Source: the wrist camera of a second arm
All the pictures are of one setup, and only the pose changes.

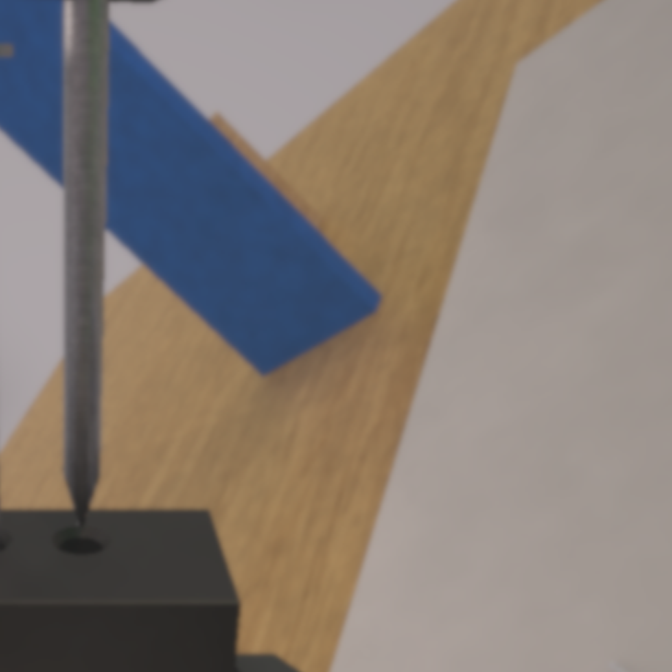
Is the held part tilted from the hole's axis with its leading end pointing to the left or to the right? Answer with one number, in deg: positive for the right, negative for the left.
0
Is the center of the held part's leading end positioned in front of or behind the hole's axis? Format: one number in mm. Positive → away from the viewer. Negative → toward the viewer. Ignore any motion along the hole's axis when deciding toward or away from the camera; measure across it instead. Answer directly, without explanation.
0.0
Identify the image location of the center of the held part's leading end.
(81, 524)

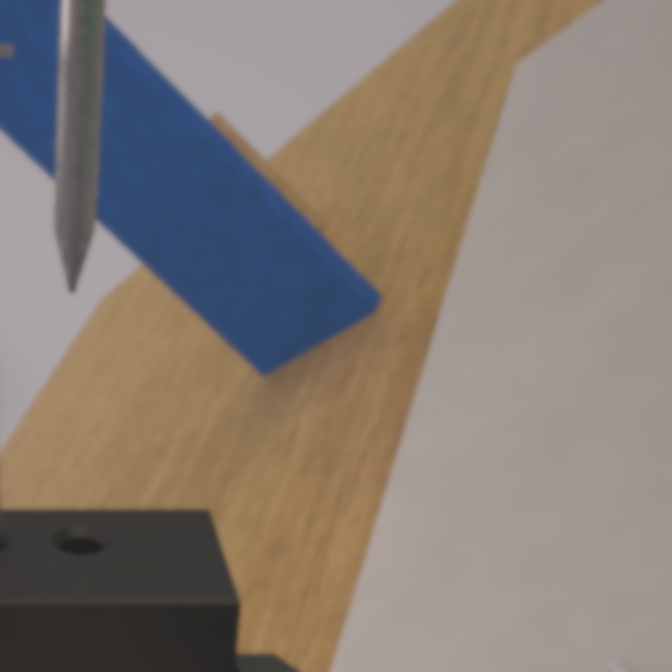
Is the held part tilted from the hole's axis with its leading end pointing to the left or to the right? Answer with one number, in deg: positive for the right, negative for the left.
-2
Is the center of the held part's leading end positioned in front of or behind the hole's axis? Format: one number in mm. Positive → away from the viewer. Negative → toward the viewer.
0.3
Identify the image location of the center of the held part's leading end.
(71, 292)

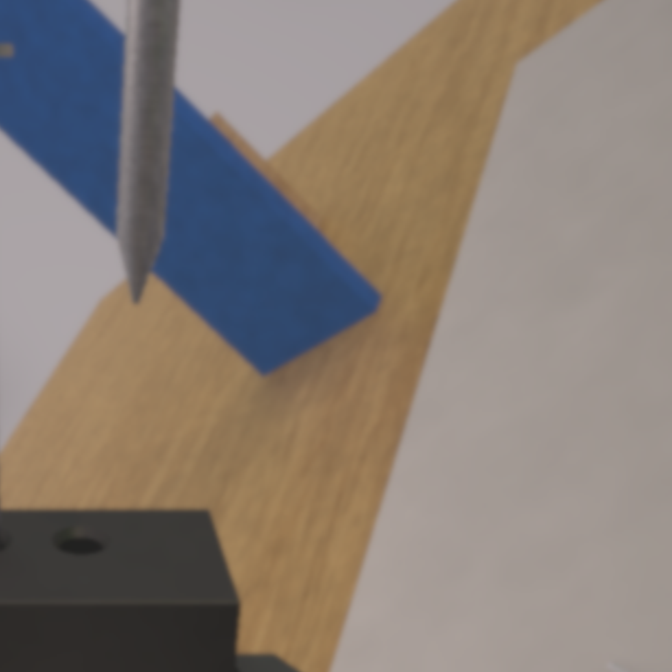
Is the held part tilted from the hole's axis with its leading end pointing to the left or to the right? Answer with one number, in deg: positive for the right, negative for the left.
-1
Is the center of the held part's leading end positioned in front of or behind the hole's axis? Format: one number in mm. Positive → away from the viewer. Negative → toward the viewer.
-8.5
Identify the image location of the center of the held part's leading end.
(135, 303)
